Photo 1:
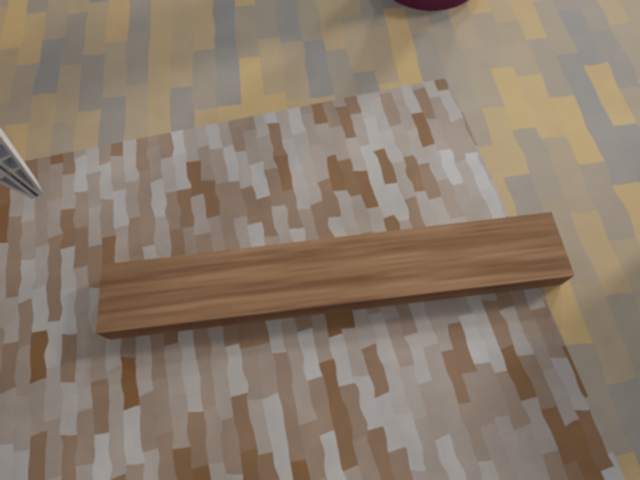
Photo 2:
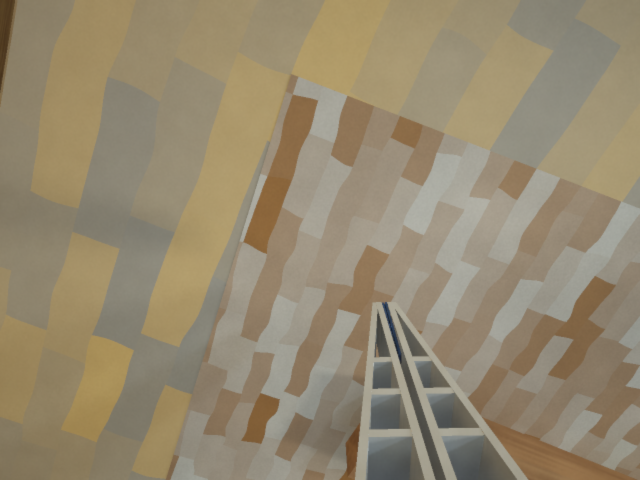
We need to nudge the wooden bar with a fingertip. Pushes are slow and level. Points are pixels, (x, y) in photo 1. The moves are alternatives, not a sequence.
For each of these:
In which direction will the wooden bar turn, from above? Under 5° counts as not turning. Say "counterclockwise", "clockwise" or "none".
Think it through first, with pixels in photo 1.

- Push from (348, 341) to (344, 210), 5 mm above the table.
Center of mass: (333, 274)
Looking along the push, its line passes 8 mm right of the center of mass.
Pushing on the right turns it counterclockwise.
Answer: counterclockwise

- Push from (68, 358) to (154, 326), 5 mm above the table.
Center of mass: (333, 274)
Looking along the push, its line passes 11 mm left of the center of mass.
The fingertip meets that side 55° from head-on, so it slides along it, and the force ends up near the center of mass.
Answer: none

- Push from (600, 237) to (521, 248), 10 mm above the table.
Center of mass: (333, 274)
The line of the push goes through the center of mass.
That leaves almost no lever to turn it.
Answer: none
